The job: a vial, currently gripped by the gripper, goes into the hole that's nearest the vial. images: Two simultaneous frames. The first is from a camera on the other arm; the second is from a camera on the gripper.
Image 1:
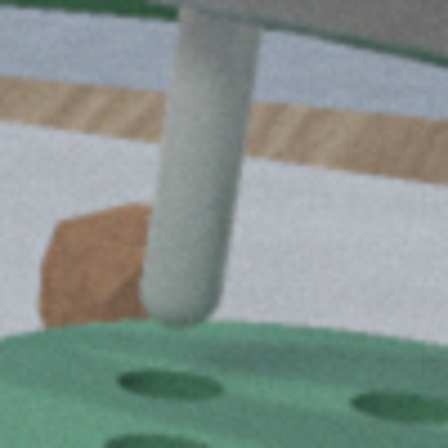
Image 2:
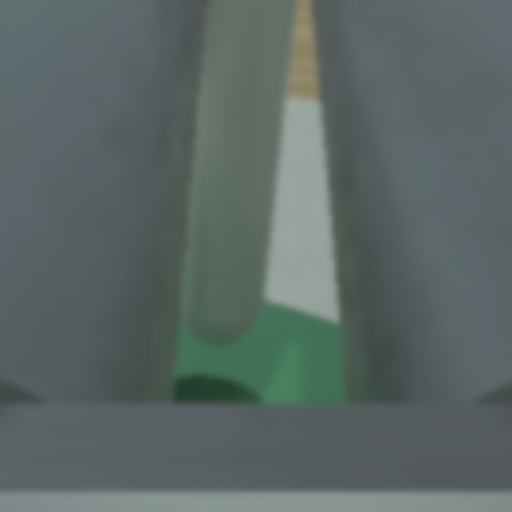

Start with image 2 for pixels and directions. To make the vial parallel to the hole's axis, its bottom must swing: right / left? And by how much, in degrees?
right, 0.2°
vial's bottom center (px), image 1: (176, 327)
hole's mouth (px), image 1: (170, 385)
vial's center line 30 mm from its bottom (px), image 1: (219, 35)
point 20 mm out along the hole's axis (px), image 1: (198, 196)
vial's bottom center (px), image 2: (215, 340)
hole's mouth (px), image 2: (207, 406)
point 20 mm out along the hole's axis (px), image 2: (229, 193)
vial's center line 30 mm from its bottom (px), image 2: (250, 20)
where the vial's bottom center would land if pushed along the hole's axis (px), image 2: (208, 405)
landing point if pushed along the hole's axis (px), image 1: (168, 384)
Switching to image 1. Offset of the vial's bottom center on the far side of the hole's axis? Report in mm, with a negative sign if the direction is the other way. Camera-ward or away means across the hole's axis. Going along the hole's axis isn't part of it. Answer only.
0.2
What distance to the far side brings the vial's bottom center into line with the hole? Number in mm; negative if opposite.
-0.2
